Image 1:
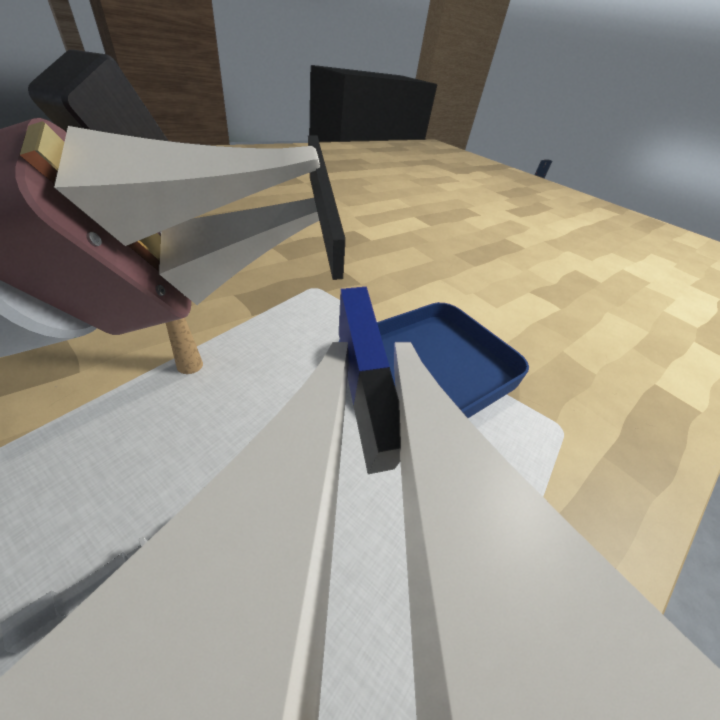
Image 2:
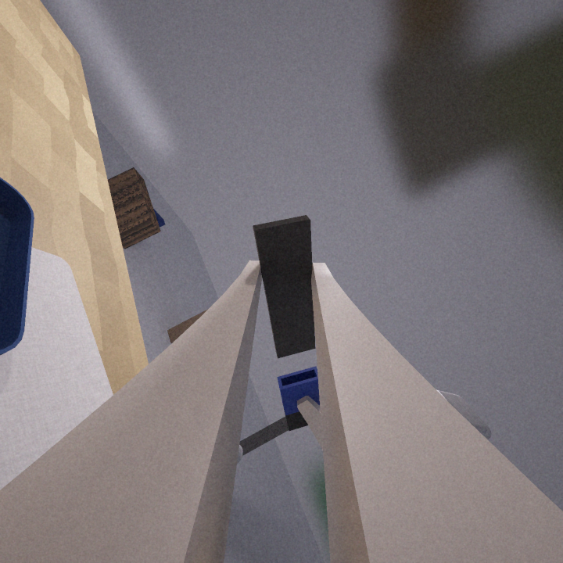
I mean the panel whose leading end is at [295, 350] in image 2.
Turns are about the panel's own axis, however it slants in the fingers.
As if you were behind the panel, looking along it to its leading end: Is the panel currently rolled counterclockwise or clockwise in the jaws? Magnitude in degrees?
Counterclockwise, 16°
